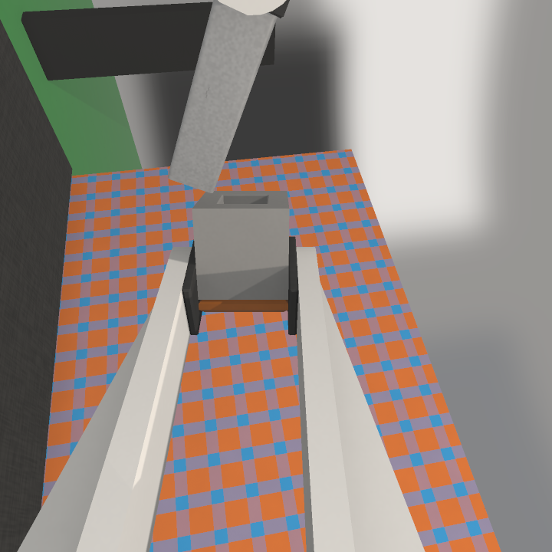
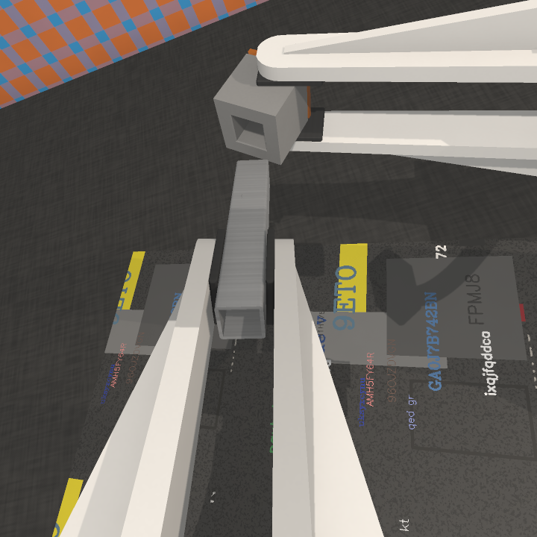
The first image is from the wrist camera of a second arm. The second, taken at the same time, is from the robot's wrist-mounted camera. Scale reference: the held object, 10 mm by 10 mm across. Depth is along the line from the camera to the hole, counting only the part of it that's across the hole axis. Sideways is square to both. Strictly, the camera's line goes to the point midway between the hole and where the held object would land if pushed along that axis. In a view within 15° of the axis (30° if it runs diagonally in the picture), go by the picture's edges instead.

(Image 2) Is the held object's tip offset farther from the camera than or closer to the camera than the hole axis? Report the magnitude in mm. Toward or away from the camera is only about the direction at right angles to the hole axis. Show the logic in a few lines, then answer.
Image 2: tip at [253, 174], hole at [248, 133]
Image 1: tip at [194, 172], hole at [243, 199]
Let g be the gap along the axis, d the offset away from image 2's camera, and s the offset to the right in image 2
s ≈ 8.2 mm
In image 2 it looks 9.4 mm out along the axis: 0.82 g + 0.58 d - 0.02 s = 9.4
In image 1 it looks -10.7 mm across the axis (right is positive): -0.84 d - 0.54 s = -10.7
Solving: g = 6.4 mm, d = 7.5 mm
Answer: farther, 7.5 mm
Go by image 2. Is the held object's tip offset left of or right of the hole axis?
right
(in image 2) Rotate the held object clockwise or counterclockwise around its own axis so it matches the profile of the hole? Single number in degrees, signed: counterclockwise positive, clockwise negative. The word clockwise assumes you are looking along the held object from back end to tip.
-3
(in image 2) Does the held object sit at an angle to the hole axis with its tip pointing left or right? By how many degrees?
left, 12°
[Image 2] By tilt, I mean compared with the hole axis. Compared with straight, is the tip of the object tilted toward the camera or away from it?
The tip is tilted 33° away from the camera.
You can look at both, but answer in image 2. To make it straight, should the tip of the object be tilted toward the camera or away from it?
The tip should be tilted 33° toward the camera.
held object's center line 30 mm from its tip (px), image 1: [236, 37]
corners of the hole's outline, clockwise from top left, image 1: [223, 194], [267, 194], [266, 203], [217, 203]
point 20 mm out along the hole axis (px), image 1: [241, 106]
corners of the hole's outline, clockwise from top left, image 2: [230, 115], [262, 124], [265, 150], [236, 141]
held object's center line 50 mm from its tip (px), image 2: [244, 279]
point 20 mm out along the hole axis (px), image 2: [216, 181]
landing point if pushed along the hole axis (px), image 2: [262, 159]
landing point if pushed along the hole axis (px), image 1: [196, 202]
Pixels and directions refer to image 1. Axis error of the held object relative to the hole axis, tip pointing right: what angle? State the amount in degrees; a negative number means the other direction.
-18
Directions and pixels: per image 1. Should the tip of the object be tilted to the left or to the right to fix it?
The tip should be tilted to the right.
